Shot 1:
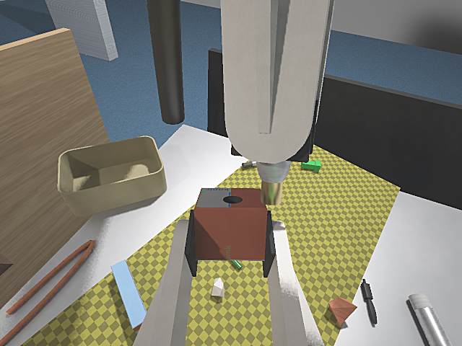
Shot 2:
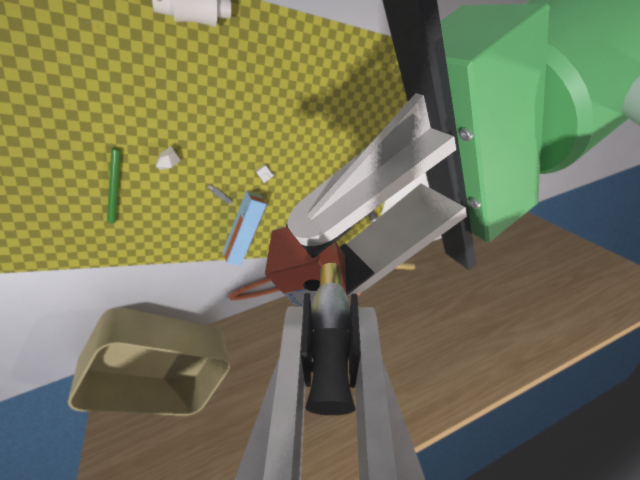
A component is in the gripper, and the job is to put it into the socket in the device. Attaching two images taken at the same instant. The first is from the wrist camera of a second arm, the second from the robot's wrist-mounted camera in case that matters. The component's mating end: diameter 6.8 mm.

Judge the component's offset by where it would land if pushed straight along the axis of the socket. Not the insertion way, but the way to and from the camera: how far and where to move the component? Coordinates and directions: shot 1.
11 mm farther from the camera

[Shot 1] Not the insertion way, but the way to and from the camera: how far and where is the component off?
11 mm too close to the camera

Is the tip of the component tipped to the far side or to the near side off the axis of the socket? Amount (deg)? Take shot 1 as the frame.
0.0 degrees
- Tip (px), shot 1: [270, 201]
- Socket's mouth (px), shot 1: [232, 199]
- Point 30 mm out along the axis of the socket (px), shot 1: [233, 119]
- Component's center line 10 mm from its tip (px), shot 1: [272, 172]
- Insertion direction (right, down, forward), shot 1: [-0.01, 0.96, 0.29]
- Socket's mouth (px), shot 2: [313, 285]
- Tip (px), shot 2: [330, 269]
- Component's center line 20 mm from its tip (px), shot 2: [330, 327]
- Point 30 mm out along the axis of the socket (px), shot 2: [309, 368]
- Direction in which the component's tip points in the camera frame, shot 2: [0.02, -0.75, 0.67]
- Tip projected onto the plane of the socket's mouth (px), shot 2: [330, 257]
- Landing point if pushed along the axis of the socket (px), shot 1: [270, 214]

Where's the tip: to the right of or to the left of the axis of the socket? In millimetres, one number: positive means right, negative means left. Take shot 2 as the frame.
6
